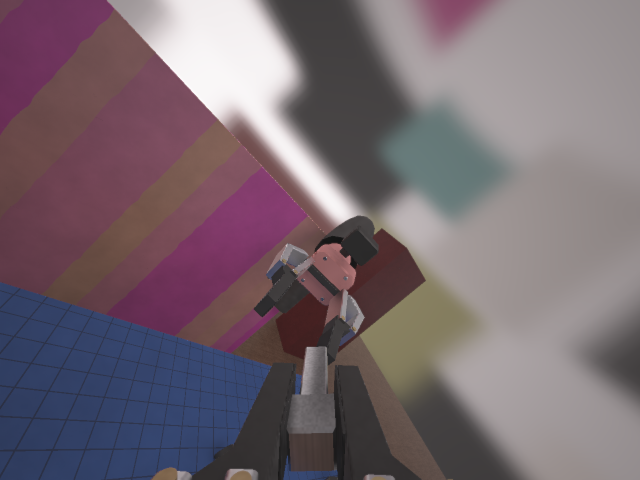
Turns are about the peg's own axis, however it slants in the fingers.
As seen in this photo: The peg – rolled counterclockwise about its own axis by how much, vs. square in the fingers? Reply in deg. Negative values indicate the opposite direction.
5
